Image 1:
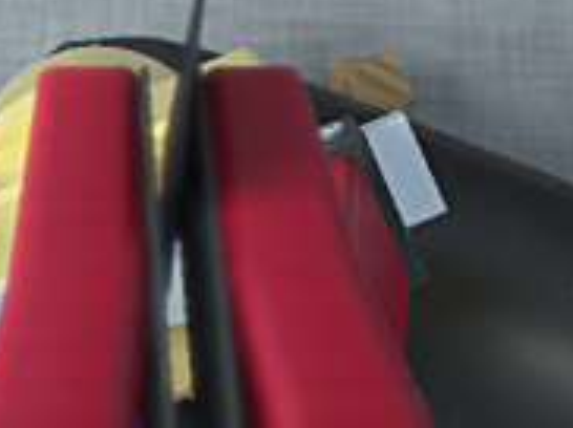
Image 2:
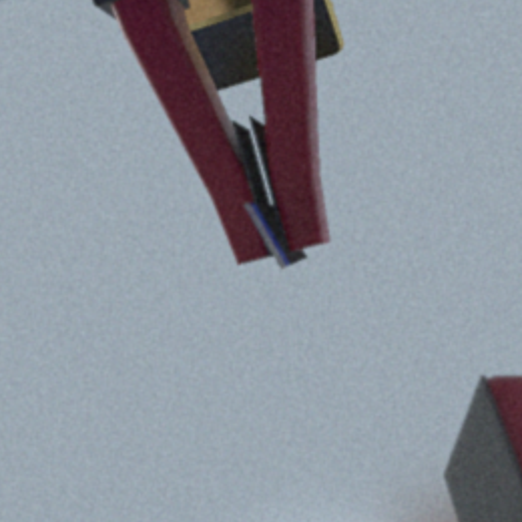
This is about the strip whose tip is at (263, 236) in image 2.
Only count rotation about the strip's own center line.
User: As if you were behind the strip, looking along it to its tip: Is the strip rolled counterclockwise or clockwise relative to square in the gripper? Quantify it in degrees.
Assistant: Clockwise, 15 degrees
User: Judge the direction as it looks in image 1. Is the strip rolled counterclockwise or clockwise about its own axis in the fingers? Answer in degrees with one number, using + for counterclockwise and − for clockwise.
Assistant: -15
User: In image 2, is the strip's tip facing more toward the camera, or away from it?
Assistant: Toward
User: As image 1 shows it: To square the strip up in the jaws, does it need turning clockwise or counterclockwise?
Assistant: Counterclockwise
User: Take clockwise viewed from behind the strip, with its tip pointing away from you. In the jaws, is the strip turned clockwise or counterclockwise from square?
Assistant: Clockwise
